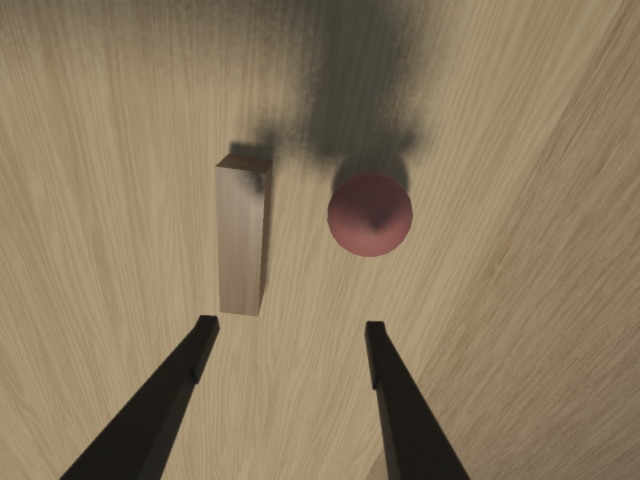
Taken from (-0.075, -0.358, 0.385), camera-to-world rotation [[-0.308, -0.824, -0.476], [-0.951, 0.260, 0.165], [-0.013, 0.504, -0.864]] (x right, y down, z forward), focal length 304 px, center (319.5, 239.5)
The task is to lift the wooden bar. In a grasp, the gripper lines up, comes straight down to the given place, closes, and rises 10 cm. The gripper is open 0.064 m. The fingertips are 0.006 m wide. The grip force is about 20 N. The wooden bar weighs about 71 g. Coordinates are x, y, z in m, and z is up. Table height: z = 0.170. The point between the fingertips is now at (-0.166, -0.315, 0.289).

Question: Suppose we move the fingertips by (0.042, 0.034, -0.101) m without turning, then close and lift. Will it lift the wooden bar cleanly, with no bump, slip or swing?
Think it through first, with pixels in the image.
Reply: Open fingertips: (189, 180) and (284, 184)
Their height above the table: 0.018 m
Way in: clear.
The fingers overlap it by 0.013 m from their tips.
Width at the pads: 0.031 m
Once gripped, the pads press on it head-on.
Weight: about 71 g
Center of mass: (244, 241), 0.049 m horizontally from the middle of where it's gripped
The pads can hold that.
Answer: Yes.

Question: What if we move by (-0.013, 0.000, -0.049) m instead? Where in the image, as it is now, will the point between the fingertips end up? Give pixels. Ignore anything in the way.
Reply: (307, 278)

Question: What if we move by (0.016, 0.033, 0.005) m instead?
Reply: (202, 325)

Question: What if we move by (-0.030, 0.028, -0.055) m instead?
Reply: (275, 303)

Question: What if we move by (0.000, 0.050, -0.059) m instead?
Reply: (227, 272)

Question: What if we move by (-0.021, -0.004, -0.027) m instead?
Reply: (316, 313)

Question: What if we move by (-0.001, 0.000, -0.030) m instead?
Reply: (297, 283)

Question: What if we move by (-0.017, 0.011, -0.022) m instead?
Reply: (287, 320)

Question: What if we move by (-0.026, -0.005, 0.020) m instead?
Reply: (320, 400)
